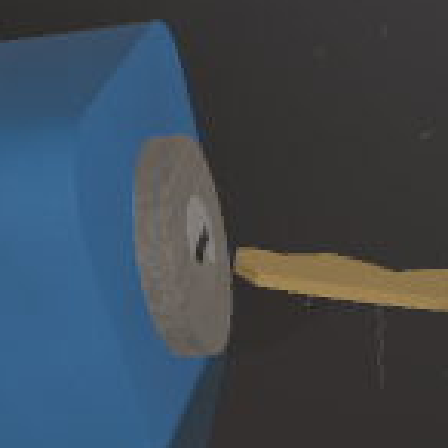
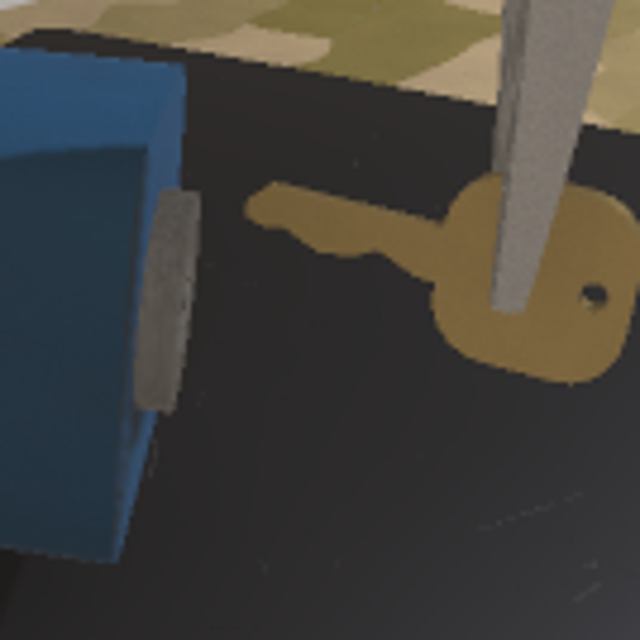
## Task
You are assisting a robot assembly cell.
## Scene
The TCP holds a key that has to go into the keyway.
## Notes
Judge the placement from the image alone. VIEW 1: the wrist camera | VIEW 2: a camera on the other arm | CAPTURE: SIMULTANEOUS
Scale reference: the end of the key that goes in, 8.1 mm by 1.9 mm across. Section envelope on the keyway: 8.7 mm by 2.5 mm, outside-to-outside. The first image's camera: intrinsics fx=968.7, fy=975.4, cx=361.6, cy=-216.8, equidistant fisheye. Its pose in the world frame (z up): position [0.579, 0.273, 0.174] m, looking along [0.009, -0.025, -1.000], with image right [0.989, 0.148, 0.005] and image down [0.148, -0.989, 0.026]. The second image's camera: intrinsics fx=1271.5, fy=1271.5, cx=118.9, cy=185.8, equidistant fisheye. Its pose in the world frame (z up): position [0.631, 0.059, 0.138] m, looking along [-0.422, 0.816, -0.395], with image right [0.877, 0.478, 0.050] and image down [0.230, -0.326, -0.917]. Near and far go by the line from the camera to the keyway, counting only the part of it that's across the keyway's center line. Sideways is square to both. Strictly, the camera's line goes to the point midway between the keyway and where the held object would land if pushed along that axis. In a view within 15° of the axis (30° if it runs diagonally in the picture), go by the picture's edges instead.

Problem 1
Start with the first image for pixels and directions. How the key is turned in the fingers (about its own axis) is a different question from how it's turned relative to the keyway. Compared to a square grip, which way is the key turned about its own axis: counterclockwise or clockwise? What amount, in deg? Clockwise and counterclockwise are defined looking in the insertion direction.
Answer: 0°

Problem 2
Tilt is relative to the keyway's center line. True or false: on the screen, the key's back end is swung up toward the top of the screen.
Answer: False

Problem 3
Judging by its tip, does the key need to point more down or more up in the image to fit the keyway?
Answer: down

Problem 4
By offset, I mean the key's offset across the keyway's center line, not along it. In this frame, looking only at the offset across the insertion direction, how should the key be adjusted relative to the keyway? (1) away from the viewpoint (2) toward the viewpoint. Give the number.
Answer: 1

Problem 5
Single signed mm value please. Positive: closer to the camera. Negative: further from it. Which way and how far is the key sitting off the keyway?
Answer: 14.4
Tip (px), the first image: (235, 259)
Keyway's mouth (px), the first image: (201, 244)
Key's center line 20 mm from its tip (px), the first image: (397, 283)
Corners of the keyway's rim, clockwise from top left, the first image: (204, 222), (208, 237), (199, 266), (195, 251)
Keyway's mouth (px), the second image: (185, 302)
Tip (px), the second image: (249, 205)
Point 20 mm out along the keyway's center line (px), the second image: (325, 318)
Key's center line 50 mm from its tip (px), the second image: (601, 294)
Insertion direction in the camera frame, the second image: [-0.99, -0.11, 0.13]
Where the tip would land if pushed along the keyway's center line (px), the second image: (195, 200)
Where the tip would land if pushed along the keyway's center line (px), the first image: (177, 266)
